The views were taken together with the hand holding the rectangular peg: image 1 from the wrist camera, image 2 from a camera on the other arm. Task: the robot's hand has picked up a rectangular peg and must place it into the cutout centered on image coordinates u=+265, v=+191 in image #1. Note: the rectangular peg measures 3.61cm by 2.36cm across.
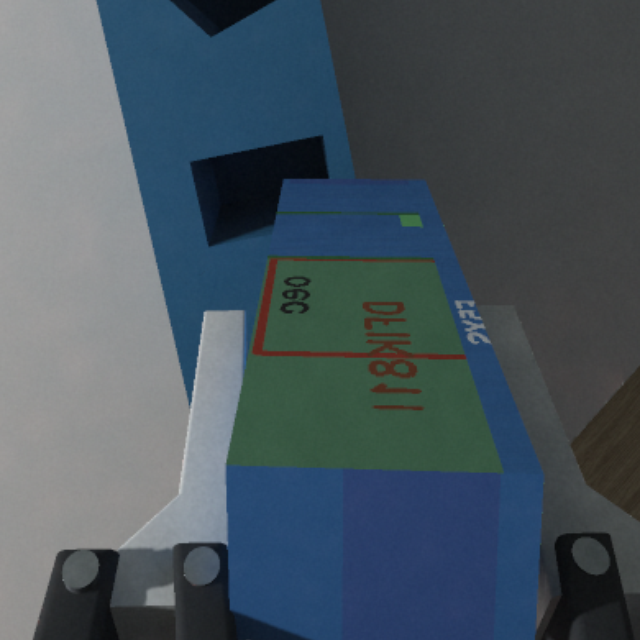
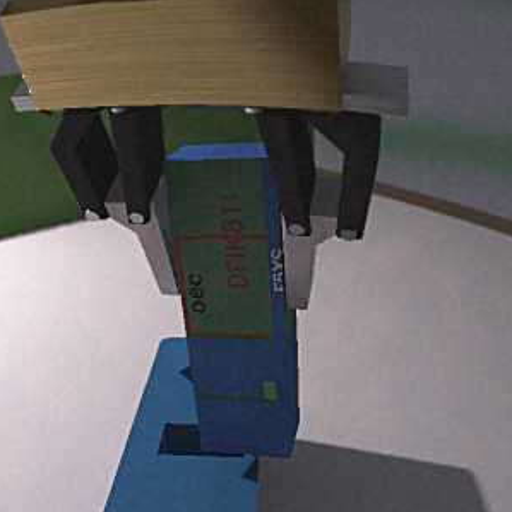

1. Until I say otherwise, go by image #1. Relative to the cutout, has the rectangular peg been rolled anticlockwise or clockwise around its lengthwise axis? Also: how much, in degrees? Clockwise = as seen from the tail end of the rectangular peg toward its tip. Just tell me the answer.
Clockwise, 11 deg

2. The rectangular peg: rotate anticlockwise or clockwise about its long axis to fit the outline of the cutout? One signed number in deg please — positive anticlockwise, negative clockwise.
11

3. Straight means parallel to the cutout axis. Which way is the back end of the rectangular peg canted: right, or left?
It's canted left.

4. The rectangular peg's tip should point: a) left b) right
a

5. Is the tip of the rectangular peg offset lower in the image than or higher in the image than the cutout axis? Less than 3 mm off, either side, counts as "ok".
Lower

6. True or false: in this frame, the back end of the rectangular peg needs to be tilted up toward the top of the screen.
True

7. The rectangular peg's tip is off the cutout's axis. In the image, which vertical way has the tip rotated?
Up
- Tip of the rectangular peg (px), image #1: (353, 223)
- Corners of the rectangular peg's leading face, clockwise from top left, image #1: (283, 178), (425, 179), (423, 267), (284, 265)
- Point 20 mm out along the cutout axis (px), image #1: (263, 210)
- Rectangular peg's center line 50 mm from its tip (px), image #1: (360, 309)
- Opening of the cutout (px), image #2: (202, 439)
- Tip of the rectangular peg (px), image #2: (251, 436)
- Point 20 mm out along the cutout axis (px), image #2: (201, 400)
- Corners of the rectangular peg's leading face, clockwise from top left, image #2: (216, 415), (299, 422), (289, 458), (201, 449)
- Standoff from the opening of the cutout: 10.0 mm
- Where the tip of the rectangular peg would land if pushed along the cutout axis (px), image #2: (251, 455)
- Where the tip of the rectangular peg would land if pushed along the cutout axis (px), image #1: (350, 213)

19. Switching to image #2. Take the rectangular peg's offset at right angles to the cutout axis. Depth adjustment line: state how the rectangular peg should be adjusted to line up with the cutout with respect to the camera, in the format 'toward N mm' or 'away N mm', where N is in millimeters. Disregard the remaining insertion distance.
away 11.9 mm
